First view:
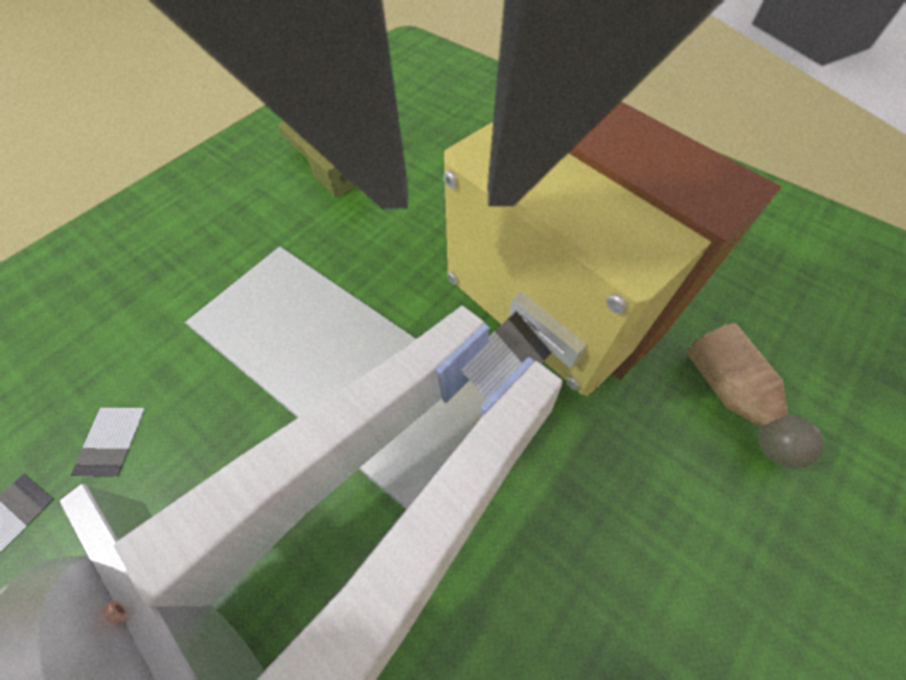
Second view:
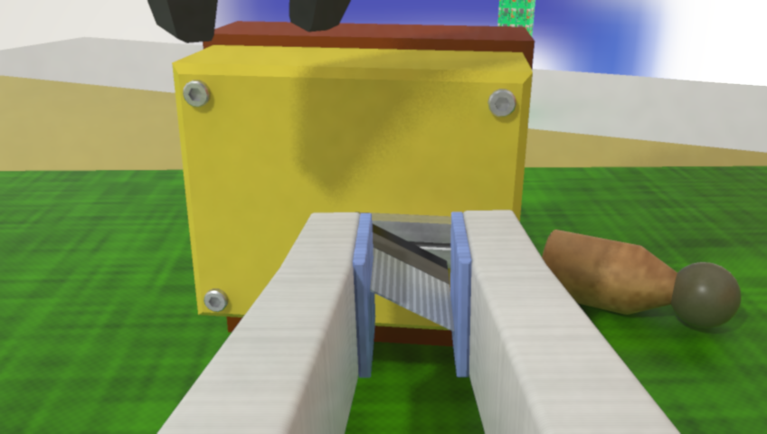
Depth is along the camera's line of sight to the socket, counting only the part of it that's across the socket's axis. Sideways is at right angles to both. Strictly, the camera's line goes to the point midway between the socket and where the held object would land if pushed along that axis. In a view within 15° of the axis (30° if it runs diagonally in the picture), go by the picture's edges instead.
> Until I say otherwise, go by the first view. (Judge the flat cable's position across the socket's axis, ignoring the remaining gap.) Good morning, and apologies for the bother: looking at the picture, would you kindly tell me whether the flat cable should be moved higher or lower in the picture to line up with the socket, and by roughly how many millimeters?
Lower, by 1.8 mm
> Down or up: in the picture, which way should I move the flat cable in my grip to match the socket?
down
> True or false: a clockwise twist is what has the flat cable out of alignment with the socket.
True
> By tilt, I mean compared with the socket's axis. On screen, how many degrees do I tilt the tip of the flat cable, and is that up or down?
4.2°, down
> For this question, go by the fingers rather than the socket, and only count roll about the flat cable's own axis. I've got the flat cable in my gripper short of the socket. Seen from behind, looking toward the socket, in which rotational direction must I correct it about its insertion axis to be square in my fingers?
Counter-clockwise
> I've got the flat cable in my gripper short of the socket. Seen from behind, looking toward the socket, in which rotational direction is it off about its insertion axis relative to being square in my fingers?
Clockwise
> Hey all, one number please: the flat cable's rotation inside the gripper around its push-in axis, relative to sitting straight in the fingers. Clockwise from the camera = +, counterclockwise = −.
29.6°
